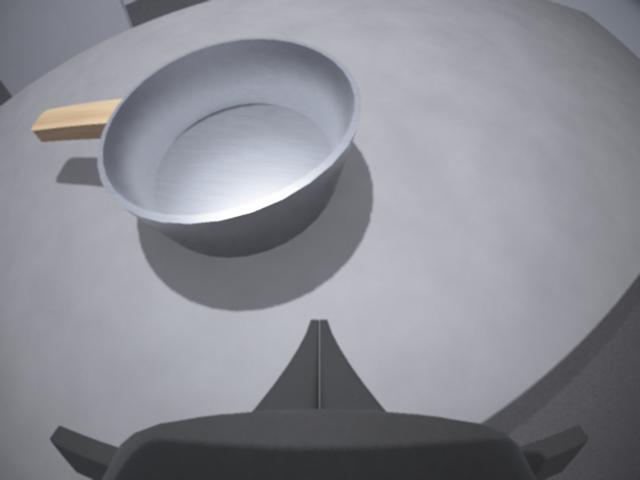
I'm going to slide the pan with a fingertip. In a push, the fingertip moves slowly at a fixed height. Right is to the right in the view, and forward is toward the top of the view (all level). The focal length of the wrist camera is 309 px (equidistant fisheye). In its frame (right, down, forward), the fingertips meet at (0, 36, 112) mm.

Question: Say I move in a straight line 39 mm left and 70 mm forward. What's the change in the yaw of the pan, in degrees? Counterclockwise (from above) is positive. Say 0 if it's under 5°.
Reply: 0
